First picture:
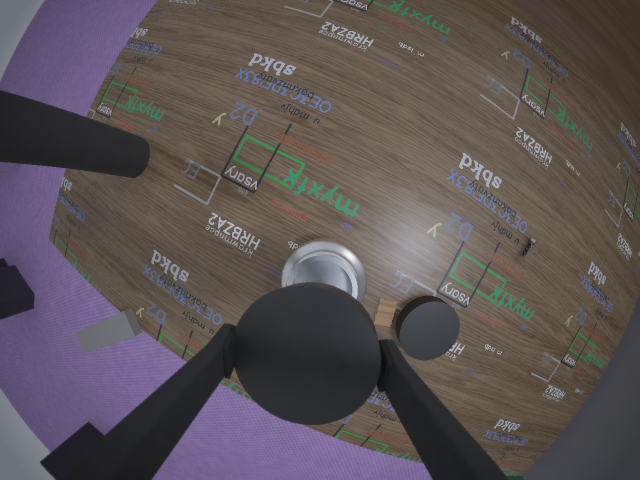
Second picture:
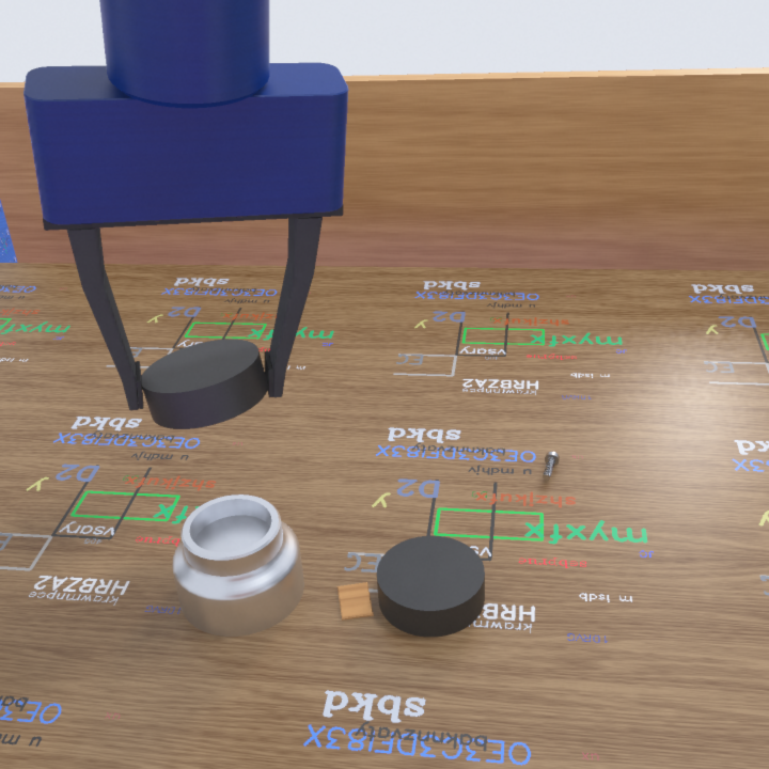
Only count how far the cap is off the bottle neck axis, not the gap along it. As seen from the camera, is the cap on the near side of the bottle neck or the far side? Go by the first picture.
far

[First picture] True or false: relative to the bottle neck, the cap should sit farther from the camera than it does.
False

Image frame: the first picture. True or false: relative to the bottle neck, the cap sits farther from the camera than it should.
True

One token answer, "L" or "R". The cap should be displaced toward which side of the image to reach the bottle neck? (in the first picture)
L

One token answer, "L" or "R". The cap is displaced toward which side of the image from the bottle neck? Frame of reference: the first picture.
R

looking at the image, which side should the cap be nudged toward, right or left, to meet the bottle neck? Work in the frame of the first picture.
left

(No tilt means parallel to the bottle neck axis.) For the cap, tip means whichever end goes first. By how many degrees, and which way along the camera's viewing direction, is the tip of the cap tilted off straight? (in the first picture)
7° away from the camera

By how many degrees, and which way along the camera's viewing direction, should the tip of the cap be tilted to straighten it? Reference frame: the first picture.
7° toward the camera

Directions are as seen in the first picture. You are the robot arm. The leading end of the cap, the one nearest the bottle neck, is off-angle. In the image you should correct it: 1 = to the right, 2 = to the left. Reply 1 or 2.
2
